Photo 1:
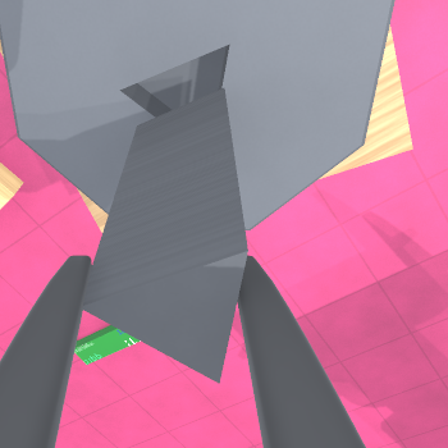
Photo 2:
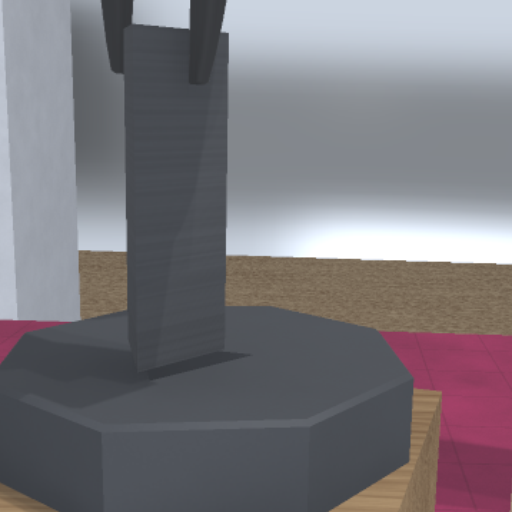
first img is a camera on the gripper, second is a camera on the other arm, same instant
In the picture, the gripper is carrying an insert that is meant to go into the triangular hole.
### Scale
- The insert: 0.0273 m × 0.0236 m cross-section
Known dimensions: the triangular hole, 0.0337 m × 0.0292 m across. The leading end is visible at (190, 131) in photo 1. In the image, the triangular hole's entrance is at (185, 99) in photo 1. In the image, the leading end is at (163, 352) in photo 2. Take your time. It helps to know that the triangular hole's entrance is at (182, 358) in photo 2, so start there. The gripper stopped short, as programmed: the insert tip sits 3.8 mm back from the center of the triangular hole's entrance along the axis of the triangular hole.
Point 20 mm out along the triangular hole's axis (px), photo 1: (181, 122)
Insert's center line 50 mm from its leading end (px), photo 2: (162, 156)
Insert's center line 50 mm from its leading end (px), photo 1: (186, 218)
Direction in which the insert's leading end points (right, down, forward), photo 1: [0.06, -0.53, 0.85]
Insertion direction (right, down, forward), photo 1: [0.08, -0.52, 0.85]

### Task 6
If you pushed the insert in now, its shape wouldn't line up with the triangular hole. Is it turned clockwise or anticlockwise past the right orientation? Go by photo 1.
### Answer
It's turned anticlockwise past it.
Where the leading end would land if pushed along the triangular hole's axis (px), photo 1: (191, 126)

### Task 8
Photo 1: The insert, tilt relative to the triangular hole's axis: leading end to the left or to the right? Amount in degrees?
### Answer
Left, 1.5 deg

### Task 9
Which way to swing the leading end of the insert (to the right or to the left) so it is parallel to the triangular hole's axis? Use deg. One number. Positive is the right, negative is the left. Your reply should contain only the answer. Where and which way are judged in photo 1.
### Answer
1.5

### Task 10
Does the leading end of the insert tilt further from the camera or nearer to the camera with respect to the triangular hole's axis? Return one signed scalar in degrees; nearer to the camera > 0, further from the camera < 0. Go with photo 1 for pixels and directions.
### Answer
0.6

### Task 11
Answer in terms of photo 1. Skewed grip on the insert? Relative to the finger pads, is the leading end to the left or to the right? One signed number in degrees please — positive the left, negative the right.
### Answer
-3.5
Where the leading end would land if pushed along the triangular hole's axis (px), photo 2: (164, 366)

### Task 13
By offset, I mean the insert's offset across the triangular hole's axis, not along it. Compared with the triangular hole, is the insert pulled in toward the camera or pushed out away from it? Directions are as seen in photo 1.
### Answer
Pushed out

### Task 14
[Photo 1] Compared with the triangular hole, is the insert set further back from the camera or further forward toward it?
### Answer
Further back
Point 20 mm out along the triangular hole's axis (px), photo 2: (181, 285)

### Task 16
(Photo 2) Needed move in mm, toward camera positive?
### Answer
-7 mm

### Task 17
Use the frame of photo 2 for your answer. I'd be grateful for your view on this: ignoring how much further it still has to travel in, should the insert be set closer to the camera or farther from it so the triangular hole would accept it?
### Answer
farther
